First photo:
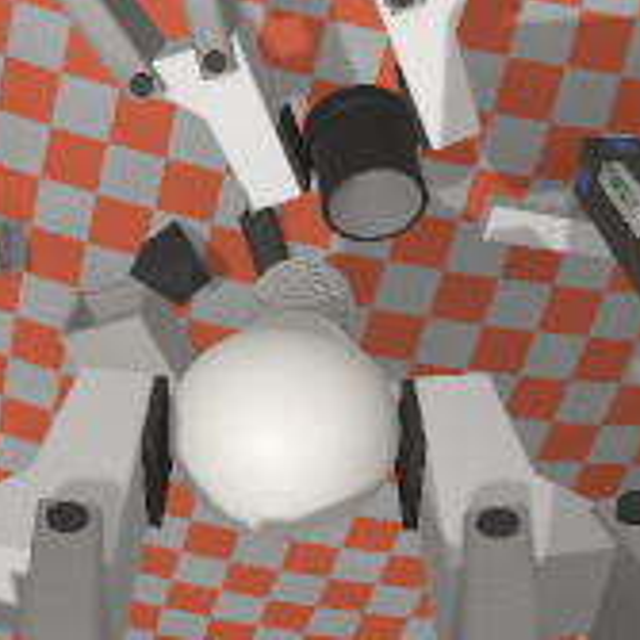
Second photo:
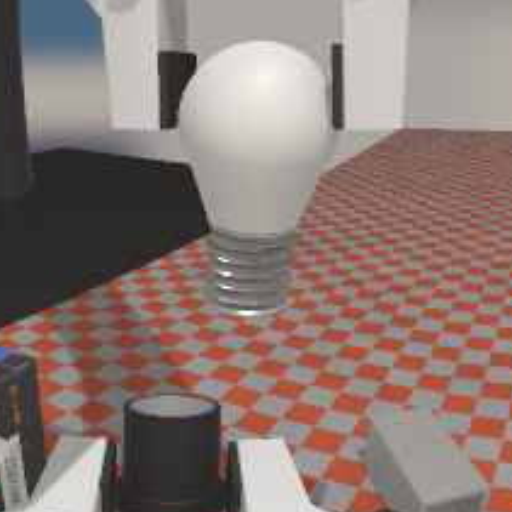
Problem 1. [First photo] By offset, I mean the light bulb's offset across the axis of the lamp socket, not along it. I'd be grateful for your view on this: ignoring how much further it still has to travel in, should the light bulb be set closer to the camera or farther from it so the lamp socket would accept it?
farther

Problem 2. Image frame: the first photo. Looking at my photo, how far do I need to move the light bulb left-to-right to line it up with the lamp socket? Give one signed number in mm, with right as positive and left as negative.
+15 mm

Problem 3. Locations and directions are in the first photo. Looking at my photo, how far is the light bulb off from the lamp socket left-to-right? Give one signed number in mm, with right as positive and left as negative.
-15 mm

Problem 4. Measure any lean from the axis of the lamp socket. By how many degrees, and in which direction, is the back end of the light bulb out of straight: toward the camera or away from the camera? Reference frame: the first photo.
17°, toward the camera

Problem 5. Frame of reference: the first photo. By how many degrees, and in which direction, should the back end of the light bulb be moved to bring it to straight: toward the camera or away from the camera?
17°, away from the camera

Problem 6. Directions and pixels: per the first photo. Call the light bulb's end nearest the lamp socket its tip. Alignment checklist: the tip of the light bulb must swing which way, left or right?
left

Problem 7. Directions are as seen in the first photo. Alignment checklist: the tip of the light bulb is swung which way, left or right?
right
